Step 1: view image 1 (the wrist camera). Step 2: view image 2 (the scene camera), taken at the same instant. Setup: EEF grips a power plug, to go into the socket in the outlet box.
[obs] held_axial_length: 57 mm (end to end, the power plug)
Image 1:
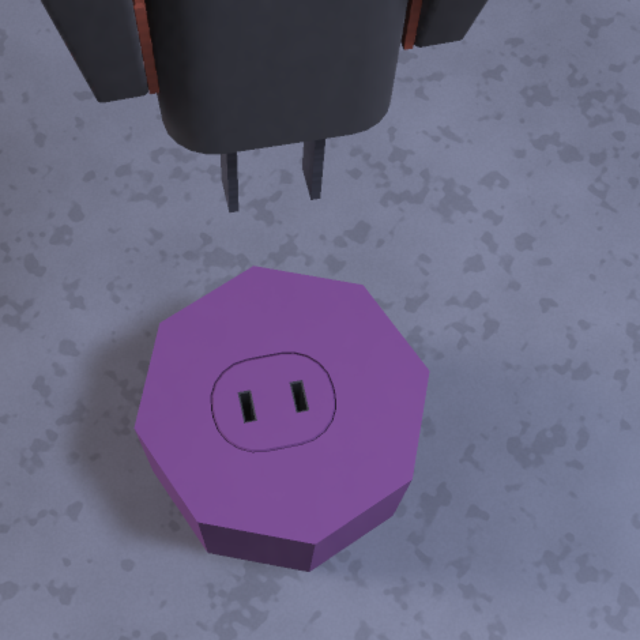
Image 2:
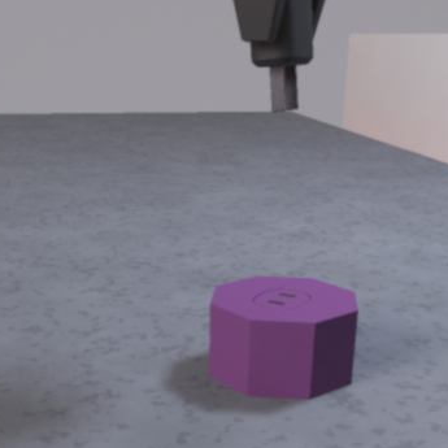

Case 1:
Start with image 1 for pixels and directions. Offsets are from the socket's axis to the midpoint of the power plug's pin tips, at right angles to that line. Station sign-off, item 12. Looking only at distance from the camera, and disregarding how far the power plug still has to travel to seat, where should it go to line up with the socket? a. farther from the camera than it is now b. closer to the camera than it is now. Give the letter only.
b
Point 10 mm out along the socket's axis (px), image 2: (283, 278)
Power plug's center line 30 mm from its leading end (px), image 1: (273, 27)
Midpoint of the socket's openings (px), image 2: (282, 298)
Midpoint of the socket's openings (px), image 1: (273, 401)
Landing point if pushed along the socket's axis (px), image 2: (275, 297)
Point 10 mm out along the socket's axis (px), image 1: (273, 386)
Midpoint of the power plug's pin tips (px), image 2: (285, 110)
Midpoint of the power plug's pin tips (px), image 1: (270, 191)
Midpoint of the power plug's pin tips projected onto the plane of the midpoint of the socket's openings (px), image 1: (271, 389)
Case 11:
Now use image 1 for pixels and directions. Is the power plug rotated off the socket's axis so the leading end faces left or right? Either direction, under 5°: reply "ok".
ok
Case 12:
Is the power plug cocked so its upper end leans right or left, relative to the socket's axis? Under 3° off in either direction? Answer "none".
none
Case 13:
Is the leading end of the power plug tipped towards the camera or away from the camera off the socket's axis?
Towards
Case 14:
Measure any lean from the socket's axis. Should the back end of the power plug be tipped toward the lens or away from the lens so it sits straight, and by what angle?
Toward the lens, 7.7°
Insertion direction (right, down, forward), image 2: [-0.01, 0.92, 0.39]
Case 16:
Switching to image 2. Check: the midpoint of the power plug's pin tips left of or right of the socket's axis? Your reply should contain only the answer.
Left
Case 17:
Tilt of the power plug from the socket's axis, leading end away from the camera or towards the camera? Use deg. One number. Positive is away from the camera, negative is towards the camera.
-5.0
